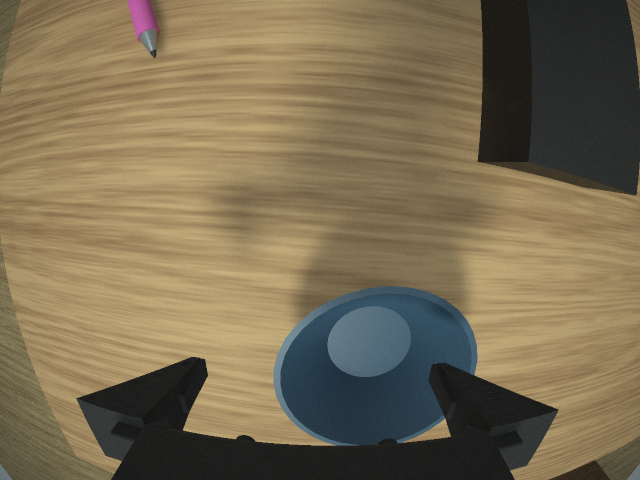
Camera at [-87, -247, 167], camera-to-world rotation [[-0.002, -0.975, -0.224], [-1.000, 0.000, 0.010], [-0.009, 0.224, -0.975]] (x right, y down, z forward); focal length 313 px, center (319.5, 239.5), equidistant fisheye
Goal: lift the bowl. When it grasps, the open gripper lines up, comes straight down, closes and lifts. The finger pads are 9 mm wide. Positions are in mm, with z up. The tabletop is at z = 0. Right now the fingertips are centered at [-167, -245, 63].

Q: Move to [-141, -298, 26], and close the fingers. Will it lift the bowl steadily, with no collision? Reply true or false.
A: false

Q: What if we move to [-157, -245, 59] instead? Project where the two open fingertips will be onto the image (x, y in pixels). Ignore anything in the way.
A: [205, 341] and [430, 346]

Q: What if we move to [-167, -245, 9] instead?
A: [237, 313] and [402, 316]
